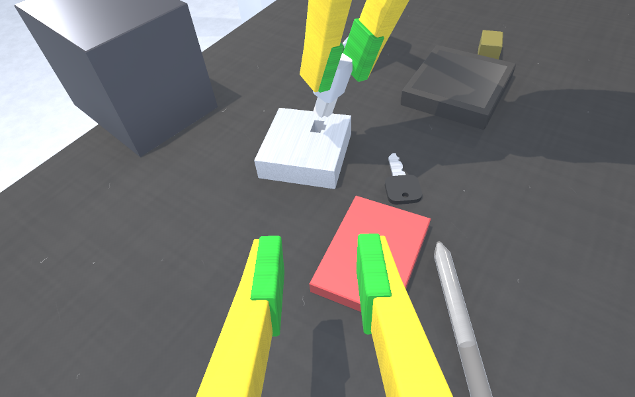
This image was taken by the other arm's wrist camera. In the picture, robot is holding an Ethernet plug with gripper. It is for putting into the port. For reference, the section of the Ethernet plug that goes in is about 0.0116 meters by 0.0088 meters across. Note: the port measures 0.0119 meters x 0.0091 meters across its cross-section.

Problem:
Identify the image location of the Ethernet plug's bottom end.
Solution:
(322, 111)
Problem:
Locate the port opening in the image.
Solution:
(317, 126)
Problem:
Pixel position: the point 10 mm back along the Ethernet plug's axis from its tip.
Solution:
(326, 98)
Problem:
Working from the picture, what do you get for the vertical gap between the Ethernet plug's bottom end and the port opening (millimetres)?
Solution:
18.3
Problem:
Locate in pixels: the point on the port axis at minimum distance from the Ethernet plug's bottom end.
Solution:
(315, 103)
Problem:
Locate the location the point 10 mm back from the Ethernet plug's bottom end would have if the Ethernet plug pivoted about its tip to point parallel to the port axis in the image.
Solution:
(321, 97)
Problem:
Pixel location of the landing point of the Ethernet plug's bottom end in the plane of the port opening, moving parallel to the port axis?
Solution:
(324, 133)
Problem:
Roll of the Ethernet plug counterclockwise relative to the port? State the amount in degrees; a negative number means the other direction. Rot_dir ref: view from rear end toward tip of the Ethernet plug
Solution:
-23
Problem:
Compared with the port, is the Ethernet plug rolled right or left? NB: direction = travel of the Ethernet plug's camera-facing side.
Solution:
Left
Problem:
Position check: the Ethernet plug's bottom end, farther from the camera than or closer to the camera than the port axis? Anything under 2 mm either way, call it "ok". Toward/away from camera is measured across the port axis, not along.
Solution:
Closer
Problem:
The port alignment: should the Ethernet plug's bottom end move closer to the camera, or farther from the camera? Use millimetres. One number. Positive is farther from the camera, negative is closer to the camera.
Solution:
7.5
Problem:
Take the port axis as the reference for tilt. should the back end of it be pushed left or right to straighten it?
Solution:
left
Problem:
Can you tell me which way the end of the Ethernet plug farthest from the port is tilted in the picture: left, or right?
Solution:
Right
